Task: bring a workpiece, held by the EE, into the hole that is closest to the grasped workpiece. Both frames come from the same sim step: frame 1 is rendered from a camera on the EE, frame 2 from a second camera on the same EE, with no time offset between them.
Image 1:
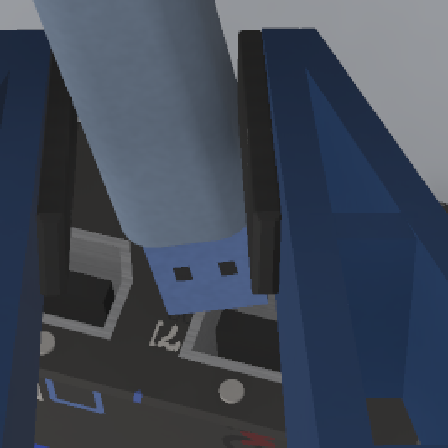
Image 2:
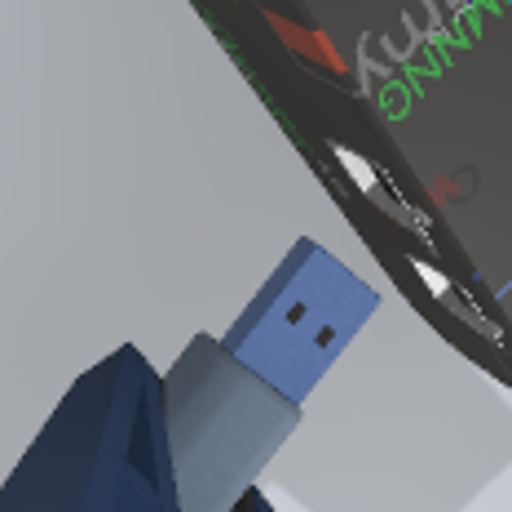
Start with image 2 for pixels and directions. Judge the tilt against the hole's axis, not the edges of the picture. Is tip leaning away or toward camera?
toward

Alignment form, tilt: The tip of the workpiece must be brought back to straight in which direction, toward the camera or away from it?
The tip must be brought back 5° away from the camera.

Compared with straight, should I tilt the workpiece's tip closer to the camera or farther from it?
Farther from the camera.

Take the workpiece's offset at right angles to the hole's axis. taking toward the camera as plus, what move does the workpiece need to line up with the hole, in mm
+1.7 mm

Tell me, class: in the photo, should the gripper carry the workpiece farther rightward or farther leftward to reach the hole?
It should carry it farther leftward.

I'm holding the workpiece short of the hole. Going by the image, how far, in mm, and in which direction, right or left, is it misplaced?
2.2 mm, right

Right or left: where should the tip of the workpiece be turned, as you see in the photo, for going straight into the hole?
right

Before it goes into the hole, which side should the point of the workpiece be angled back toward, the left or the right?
It should be angled back toward the right.
